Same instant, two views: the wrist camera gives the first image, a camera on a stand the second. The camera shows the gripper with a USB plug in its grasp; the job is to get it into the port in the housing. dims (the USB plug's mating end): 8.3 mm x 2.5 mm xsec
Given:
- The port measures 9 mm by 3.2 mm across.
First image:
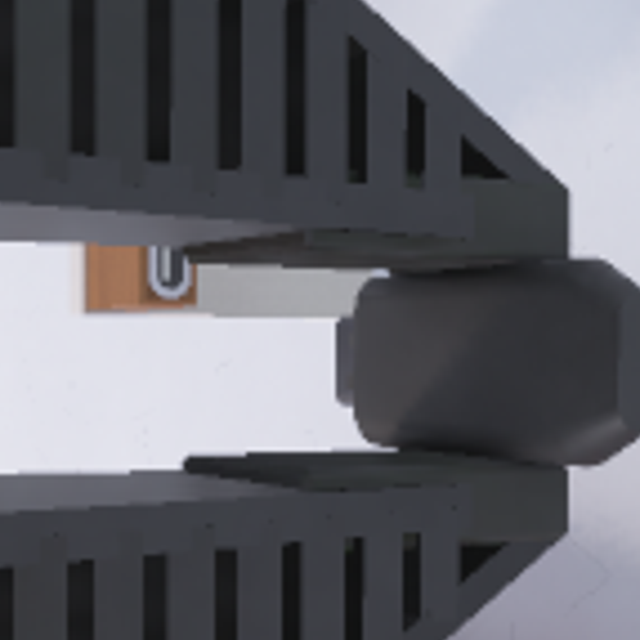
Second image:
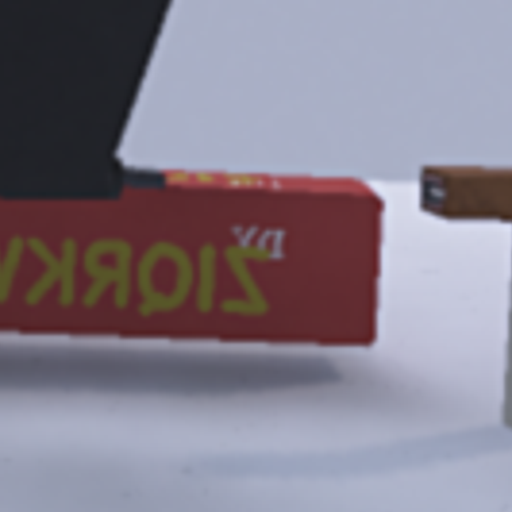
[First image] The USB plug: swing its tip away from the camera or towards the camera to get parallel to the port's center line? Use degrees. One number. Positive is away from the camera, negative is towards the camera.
-2
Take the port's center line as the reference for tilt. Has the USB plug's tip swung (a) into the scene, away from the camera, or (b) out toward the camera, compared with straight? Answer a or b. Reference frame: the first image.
a
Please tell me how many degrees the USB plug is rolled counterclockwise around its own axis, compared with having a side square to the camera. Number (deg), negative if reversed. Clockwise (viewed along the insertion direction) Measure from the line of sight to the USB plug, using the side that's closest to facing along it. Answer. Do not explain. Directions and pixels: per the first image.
0
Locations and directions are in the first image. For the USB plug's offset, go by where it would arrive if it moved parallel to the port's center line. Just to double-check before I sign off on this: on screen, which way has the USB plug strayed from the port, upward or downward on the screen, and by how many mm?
Downward, 12.2 mm
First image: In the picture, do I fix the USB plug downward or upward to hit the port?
Fix it upward in the picture.
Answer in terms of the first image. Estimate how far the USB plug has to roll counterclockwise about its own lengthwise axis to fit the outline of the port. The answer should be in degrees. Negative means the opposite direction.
0
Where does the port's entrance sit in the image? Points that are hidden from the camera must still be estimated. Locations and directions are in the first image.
(170, 248)
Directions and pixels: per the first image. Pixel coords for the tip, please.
(345, 360)
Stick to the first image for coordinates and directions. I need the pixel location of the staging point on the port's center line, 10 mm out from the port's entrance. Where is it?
(209, 243)
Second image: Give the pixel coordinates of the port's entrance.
(432, 192)
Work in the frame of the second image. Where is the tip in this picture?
(160, 178)
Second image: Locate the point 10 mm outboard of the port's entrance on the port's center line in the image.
(366, 190)
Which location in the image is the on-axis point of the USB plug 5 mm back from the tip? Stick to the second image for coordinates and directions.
(126, 176)
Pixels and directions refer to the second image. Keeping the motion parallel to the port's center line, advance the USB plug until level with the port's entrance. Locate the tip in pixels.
(406, 185)
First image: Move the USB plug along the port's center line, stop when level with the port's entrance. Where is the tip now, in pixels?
(173, 360)
